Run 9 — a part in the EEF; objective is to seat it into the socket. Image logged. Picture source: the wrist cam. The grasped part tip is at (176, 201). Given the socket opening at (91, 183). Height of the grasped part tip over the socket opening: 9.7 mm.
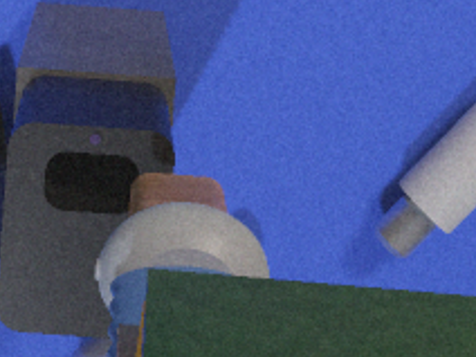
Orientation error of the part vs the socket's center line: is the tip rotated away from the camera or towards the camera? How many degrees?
Away, 1°
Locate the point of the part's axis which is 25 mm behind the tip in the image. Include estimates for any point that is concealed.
(182, 260)
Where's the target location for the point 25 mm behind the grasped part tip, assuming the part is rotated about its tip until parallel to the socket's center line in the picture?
(184, 262)
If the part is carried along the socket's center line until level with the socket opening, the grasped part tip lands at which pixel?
(173, 181)
